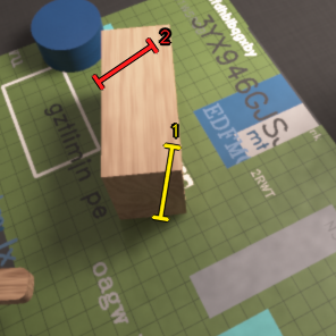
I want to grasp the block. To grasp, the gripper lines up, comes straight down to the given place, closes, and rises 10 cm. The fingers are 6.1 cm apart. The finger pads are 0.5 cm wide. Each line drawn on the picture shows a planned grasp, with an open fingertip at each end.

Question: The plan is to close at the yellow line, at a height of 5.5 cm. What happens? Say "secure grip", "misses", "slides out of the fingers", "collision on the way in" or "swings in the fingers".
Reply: collision on the way in
